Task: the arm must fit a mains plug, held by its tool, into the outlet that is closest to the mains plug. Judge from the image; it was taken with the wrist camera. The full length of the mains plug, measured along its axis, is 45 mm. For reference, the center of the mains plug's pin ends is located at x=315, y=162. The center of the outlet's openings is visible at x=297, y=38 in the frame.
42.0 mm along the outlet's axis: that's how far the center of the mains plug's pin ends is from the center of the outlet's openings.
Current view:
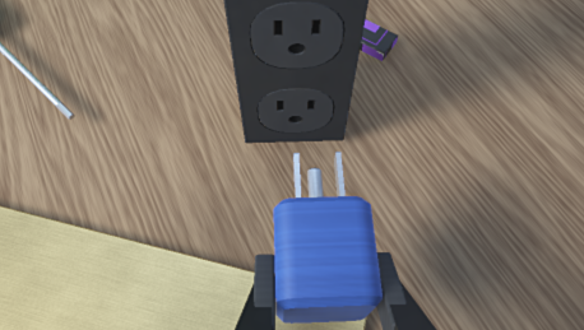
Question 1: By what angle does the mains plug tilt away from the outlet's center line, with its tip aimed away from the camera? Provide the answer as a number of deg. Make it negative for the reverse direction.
-3
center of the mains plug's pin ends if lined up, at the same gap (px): x=302, y=145
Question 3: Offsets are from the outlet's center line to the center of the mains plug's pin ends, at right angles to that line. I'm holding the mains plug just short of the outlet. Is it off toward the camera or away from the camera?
It's off away from the camera.
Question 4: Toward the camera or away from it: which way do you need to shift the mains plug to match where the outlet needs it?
Toward
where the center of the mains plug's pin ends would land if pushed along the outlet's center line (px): x=308, y=58
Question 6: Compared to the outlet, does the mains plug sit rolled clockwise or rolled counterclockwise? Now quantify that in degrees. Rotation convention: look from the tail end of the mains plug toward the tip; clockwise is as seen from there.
1° clockwise
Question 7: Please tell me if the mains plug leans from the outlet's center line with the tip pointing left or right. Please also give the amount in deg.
0°
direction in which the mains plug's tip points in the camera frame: [-0.04, -0.86, 0.51]
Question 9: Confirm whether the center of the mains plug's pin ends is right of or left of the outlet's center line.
right
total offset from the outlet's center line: 12 mm
